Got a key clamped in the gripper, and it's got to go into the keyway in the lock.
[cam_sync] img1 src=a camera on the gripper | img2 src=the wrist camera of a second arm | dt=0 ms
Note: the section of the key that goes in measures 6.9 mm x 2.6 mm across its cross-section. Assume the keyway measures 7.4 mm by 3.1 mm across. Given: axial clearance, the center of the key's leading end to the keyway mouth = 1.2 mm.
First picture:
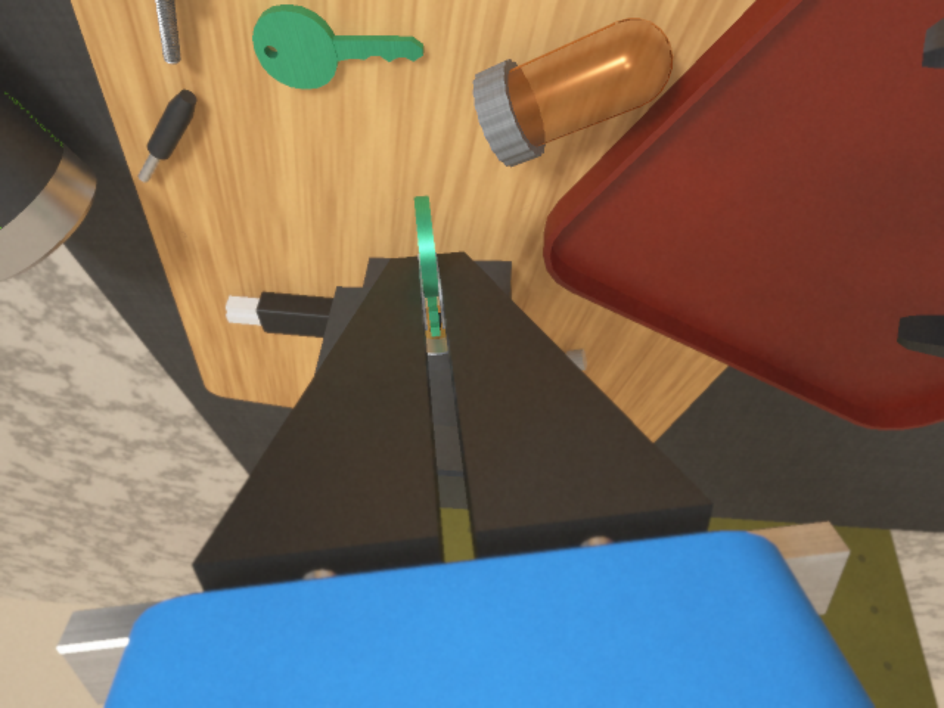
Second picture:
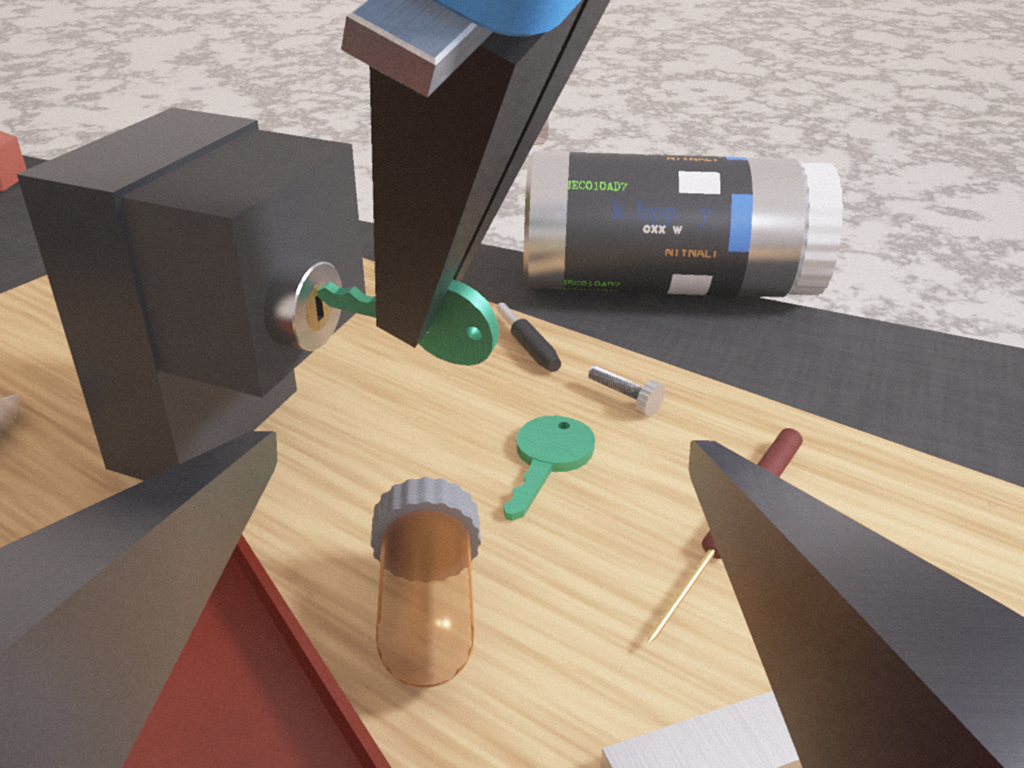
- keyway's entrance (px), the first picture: (436, 322)
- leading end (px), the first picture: (435, 333)
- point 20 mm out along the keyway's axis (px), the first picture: (429, 279)
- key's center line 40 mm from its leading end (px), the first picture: (425, 240)
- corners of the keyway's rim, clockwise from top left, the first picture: (432, 312), (442, 312), (440, 332), (429, 331)
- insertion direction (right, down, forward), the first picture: [0.06, 0.55, 0.83]
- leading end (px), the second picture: (320, 291)
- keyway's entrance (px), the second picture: (319, 307)
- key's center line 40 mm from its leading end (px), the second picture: (458, 324)
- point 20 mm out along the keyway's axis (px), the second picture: (387, 321)
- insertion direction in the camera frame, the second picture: [-0.93, -0.21, 0.31]
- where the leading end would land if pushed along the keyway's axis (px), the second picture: (316, 290)
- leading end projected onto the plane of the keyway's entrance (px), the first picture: (436, 336)

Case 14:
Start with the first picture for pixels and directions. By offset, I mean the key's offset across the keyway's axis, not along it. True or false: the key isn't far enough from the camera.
True

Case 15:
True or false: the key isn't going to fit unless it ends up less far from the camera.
False

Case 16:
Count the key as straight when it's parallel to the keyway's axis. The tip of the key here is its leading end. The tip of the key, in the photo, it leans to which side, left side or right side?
left

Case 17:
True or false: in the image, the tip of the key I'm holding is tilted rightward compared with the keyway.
False

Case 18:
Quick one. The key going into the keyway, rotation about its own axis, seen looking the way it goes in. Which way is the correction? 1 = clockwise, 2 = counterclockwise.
1

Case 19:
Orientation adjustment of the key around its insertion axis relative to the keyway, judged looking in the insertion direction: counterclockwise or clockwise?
clockwise
